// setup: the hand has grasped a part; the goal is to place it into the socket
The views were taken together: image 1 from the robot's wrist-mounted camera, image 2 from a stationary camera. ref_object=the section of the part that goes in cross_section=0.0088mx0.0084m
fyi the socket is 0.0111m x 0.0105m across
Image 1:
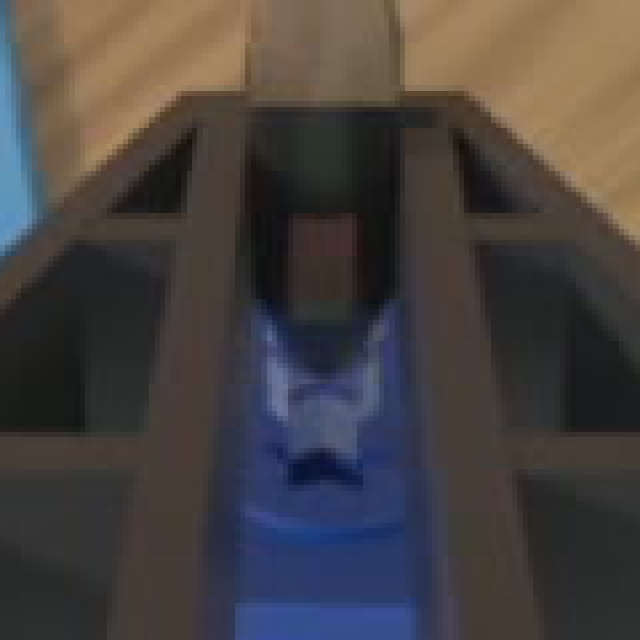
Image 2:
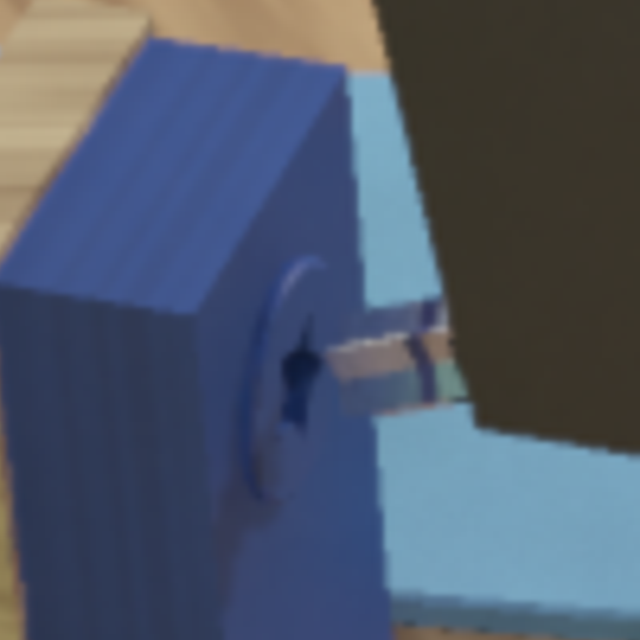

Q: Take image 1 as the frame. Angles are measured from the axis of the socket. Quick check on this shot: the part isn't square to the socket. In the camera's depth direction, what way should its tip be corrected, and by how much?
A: Toward the camera, 21°
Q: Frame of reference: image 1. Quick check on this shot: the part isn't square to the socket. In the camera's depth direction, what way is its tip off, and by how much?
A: Away from the camera, 21°
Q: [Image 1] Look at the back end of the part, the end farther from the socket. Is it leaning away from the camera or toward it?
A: Toward it
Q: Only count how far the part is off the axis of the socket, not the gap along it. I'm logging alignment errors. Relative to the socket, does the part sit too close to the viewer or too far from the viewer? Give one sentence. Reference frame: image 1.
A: It sits too close to the viewer.
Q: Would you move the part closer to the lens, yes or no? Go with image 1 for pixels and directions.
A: No
